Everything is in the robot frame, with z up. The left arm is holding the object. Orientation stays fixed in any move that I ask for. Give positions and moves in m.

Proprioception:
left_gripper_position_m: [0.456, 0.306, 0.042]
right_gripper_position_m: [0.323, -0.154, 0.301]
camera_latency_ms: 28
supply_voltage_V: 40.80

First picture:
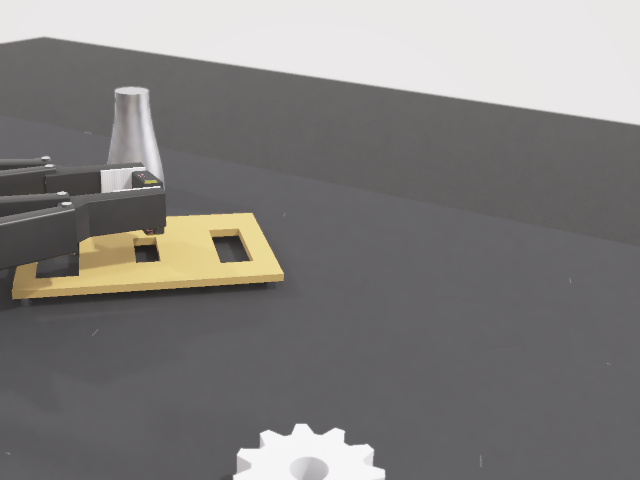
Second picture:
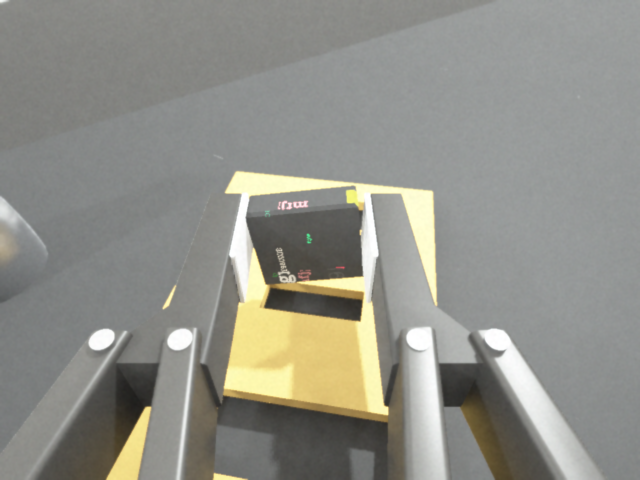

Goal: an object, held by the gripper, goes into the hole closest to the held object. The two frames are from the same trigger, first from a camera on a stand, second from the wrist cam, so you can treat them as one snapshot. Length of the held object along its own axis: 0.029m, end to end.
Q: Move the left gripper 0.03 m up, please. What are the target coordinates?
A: [0.456, 0.306, 0.072]
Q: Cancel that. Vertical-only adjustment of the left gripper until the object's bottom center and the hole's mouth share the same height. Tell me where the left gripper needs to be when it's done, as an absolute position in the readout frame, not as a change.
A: [0.456, 0.306, 0.029]
